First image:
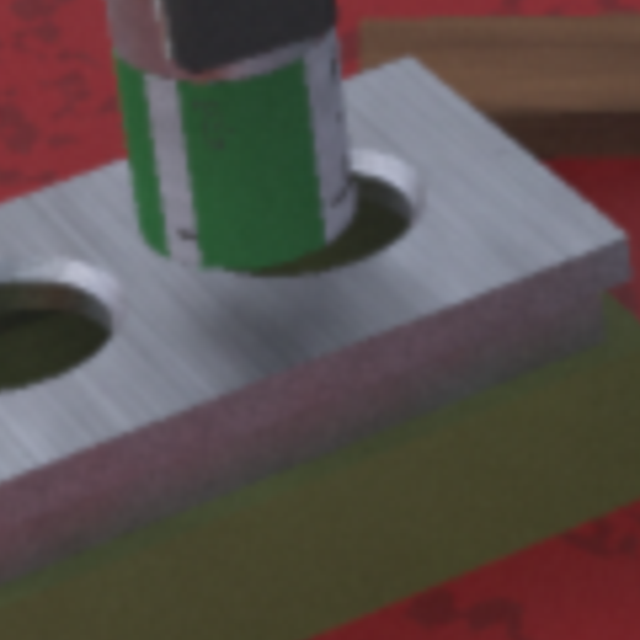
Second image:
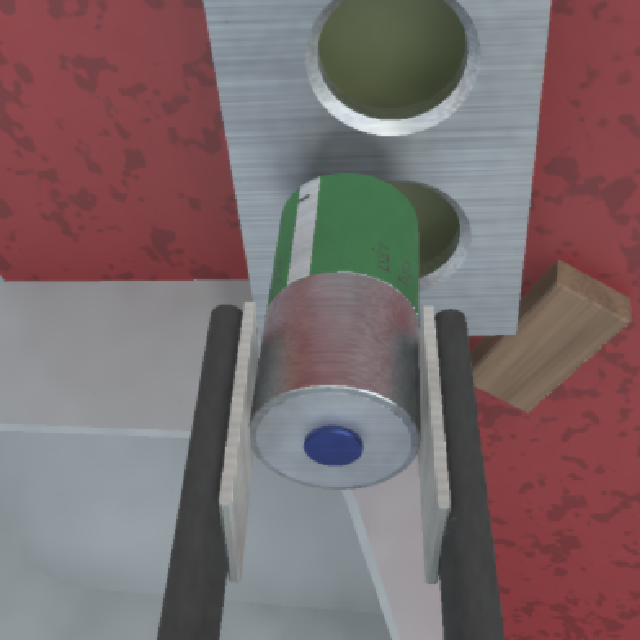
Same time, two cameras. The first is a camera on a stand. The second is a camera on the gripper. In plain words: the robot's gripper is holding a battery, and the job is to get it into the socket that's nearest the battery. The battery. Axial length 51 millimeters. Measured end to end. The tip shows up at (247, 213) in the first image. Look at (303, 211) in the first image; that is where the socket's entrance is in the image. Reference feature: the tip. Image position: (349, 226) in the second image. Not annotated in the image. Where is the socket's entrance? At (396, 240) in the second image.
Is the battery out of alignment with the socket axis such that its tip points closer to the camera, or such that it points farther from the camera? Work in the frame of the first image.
Farther
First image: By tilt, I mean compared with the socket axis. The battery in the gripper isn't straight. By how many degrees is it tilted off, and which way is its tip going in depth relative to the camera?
2°, tip away from the camera
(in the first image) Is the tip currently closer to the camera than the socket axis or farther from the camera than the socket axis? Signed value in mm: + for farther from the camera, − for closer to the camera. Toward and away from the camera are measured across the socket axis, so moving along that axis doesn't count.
-12
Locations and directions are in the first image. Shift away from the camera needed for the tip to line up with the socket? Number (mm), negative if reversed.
12
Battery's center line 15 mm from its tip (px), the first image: (233, 106)
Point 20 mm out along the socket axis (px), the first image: (280, 70)
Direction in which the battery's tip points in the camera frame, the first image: [0.03, 0.85, 0.53]
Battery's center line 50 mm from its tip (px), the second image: (333, 442)
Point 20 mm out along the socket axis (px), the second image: (399, 309)
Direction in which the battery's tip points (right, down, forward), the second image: [0.03, -0.70, 0.71]
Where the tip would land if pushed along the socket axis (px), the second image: (349, 200)
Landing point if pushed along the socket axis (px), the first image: (257, 271)
